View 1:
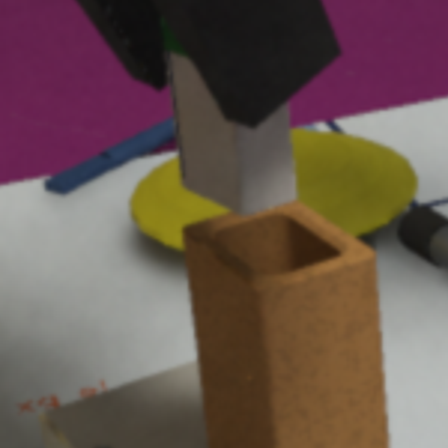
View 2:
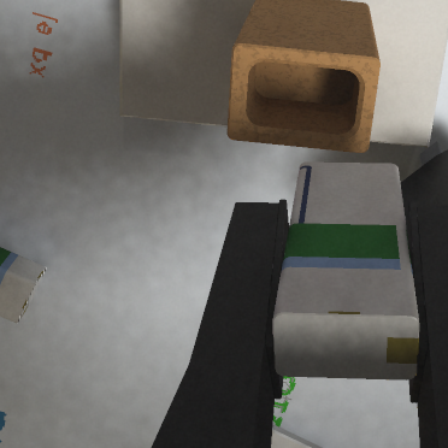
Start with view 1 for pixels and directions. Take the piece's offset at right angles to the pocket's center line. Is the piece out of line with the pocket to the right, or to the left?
left

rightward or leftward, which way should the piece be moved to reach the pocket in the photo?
rightward

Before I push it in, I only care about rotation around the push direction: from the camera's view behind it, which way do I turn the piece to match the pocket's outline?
Clockwise

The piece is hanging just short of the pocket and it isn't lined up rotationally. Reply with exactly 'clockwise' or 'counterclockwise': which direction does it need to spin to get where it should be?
clockwise

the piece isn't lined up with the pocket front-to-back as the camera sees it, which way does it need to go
back, away from the camera
